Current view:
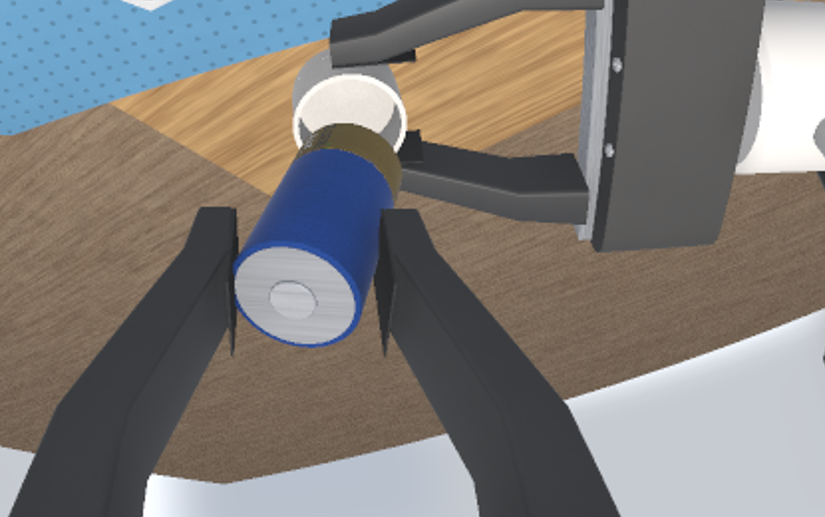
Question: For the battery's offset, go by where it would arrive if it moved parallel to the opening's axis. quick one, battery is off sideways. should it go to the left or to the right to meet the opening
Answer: to the right

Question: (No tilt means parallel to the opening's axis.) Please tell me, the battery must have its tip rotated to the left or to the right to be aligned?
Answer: To the left.

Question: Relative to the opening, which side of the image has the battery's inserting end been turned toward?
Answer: Right

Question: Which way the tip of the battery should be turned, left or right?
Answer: It should be turned to the left.

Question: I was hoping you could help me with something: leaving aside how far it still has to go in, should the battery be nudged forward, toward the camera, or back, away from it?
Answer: back

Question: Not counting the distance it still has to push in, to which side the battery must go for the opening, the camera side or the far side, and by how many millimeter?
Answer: To the far side, 1.2 mm.

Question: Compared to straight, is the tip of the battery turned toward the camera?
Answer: No

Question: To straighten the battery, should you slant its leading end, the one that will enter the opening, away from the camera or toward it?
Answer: toward
